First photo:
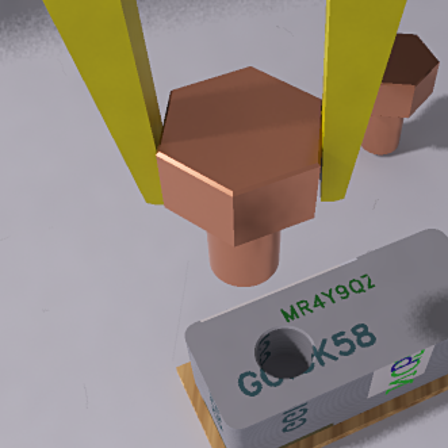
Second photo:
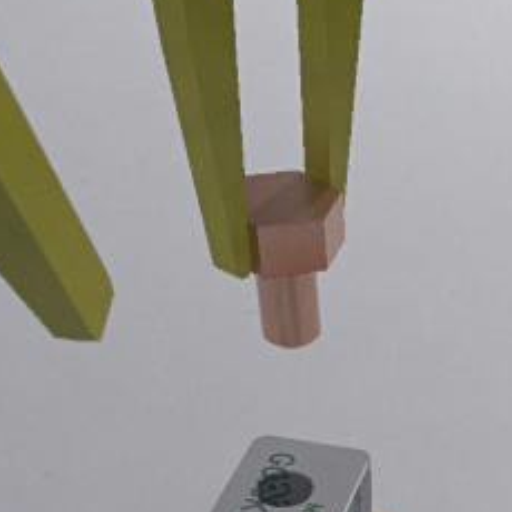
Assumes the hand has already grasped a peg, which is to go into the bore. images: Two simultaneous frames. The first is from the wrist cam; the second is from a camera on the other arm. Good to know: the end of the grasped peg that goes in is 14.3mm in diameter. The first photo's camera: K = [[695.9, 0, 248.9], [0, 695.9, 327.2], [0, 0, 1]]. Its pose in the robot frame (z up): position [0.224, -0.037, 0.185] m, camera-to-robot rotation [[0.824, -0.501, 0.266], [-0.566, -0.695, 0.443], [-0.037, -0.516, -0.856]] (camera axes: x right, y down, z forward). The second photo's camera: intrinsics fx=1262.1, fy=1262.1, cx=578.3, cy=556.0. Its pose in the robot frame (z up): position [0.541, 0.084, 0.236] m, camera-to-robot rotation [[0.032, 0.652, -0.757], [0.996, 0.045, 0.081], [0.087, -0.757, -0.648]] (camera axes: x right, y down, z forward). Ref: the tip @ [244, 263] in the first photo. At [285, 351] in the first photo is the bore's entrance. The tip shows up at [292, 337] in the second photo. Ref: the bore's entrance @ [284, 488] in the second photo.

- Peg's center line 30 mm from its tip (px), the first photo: [242, 158]
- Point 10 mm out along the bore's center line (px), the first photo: [285, 332]
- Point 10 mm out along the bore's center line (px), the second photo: [281, 457]
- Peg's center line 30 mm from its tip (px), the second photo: [281, 226]
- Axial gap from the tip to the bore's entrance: 40.9 mm
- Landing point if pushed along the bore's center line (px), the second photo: [301, 470]
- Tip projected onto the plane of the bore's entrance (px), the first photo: [251, 358]

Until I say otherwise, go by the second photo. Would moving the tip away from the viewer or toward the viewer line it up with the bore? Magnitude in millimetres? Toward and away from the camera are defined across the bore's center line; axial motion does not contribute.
Toward, 7.5 mm

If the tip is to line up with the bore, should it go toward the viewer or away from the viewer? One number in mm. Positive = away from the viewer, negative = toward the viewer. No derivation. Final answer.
-7.5

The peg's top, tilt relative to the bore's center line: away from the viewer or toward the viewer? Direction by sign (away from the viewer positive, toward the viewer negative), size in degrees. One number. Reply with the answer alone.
-1

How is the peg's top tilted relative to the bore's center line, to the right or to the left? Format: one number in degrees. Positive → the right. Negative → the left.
-1

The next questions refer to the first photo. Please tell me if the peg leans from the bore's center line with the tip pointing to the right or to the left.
Left

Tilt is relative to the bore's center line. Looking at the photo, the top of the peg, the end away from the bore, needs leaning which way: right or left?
left

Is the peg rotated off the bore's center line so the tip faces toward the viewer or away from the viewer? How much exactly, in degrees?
0°
